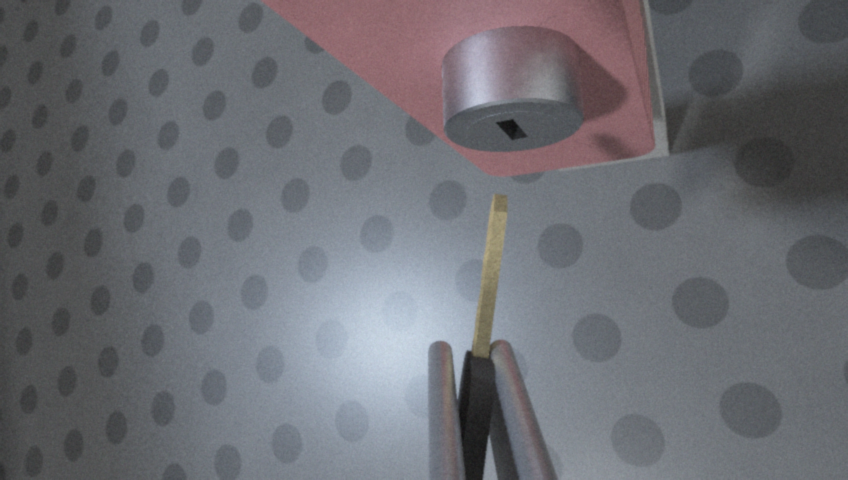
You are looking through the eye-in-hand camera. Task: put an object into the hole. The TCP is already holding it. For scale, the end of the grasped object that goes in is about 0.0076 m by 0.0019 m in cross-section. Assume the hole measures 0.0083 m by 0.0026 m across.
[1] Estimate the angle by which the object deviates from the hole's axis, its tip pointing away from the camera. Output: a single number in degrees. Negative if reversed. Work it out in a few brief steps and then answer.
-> If it were straight, the object would be seen about 76° from end-on
It's seen about 79° from end-on
Its rear end leans 79 - 76 = 3° further from the camera, so its tip points nearer to the camera
Final answer: -3

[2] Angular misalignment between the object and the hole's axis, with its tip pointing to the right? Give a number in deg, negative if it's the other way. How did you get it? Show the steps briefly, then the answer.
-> Tip at (500, 195)
30 mm back along its center line: (472, 403)
If it were straight, that would be at (509, 408)
The difference has a component of 37.4 px to the left
At about 7.24 px/mm, that's 37.4 / 7.24 = 5.2 mm
Its rear end leans asin(5.2 / 30) = 10° that way, so its tip points to the right
Final answer: +10

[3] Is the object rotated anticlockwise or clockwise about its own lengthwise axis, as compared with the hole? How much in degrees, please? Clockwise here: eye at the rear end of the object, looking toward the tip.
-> Clockwise, 25°

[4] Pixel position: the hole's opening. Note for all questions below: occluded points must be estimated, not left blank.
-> (512, 129)

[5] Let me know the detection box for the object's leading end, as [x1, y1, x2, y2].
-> [493, 193, 507, 198]

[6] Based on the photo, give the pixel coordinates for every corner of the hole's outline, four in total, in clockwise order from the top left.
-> (495, 122), (513, 118), (528, 137), (512, 140)

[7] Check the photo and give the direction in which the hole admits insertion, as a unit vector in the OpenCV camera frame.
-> [-0.02, -0.98, 0.18]

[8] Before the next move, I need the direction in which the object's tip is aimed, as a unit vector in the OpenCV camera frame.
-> [0.14, -0.98, 0.10]

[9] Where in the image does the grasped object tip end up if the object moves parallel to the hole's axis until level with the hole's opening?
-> (497, 132)

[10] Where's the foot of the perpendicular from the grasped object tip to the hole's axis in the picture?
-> (515, 194)
